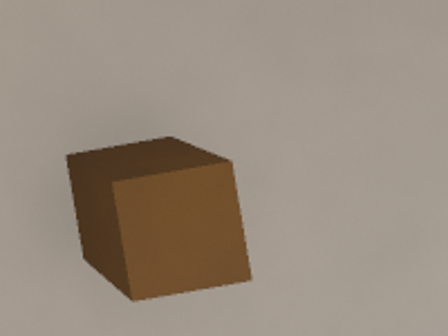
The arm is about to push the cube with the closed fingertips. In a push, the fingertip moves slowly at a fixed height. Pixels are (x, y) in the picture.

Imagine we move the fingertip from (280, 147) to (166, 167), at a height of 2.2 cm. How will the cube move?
It slides, and turns counterclockwise by about 35° (seen from above).
